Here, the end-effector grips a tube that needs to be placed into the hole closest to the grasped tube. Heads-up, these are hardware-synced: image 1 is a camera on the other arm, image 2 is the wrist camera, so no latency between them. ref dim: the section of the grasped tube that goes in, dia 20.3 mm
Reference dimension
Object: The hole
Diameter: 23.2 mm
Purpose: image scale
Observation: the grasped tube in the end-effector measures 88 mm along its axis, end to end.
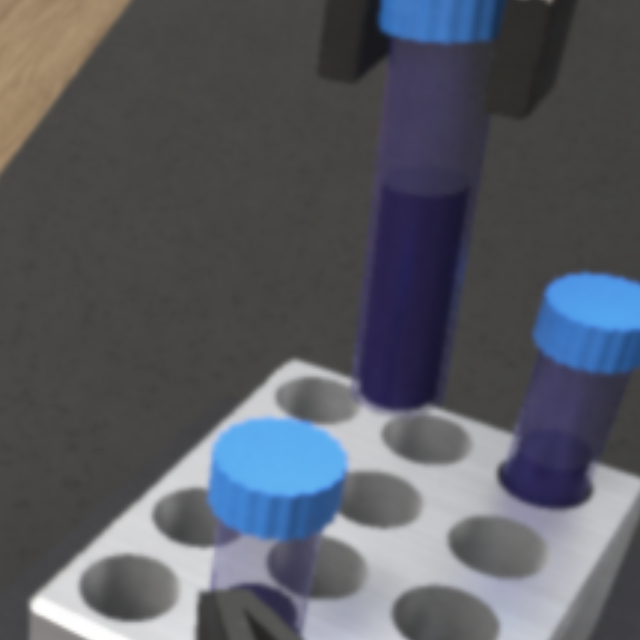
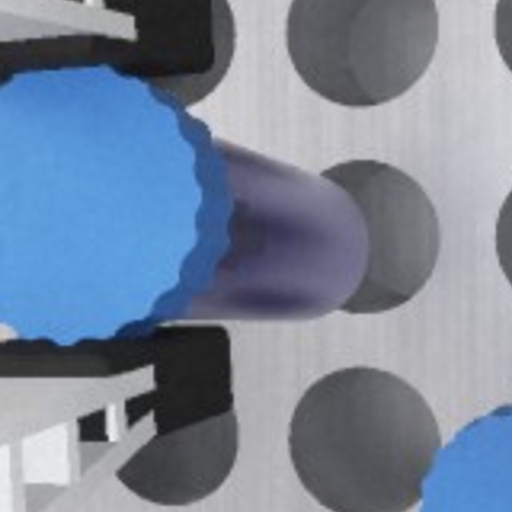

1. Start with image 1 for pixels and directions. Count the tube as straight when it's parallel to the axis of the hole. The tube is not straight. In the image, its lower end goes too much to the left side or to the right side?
right
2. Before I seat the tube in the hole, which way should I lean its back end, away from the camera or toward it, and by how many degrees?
Toward the camera, by 3.8 degrees.
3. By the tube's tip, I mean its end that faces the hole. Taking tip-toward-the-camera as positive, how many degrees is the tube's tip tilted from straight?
3.8 degrees
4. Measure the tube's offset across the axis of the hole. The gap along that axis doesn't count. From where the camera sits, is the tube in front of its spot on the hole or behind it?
in front
